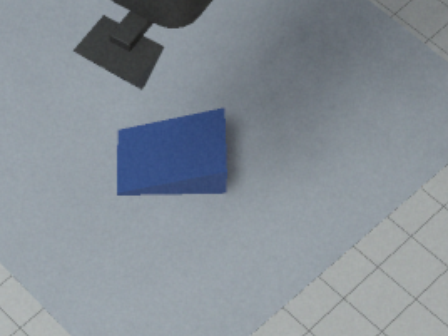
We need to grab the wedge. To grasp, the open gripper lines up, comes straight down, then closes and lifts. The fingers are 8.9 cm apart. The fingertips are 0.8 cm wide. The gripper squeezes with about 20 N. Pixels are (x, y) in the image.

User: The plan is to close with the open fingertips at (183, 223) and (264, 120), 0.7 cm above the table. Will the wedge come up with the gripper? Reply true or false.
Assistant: false
